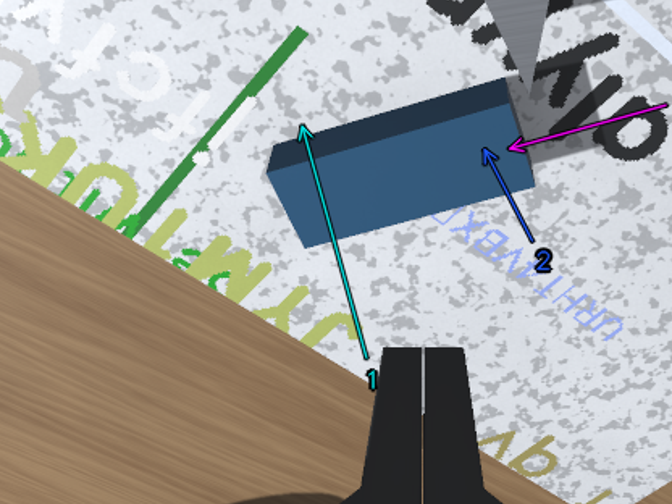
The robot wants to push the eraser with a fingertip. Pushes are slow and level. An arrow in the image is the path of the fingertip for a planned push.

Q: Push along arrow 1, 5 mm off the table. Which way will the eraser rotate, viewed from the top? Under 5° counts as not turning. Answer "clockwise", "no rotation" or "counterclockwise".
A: clockwise
